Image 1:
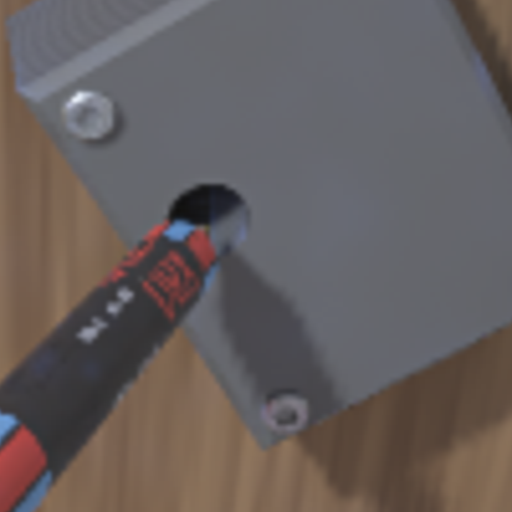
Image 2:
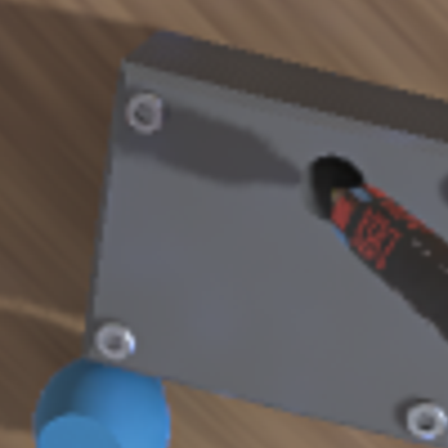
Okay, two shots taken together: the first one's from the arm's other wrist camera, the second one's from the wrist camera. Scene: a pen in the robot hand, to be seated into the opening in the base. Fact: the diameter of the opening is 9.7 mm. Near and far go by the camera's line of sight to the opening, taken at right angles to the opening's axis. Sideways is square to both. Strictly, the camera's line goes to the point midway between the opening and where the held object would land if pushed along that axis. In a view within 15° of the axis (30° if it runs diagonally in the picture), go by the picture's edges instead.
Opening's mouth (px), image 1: (208, 221)
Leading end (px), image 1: (206, 228)
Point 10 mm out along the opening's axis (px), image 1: (222, 267)
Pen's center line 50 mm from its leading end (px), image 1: (87, 364)
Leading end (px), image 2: (334, 192)
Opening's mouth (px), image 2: (332, 189)
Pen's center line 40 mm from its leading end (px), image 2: (425, 271)
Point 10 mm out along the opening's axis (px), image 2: (319, 213)
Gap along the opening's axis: 1.9 mm
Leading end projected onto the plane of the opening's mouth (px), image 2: (336, 188)
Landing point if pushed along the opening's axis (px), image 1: (204, 219)
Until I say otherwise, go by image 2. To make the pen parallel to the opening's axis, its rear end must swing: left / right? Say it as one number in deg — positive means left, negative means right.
19.5
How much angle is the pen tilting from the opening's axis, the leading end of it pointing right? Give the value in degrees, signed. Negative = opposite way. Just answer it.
-19.5
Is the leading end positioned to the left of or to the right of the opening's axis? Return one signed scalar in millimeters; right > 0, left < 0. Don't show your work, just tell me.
0.4
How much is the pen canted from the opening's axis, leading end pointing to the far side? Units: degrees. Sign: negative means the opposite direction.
17.5
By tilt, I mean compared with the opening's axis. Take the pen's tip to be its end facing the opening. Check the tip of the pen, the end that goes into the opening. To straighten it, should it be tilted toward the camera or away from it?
Toward the camera
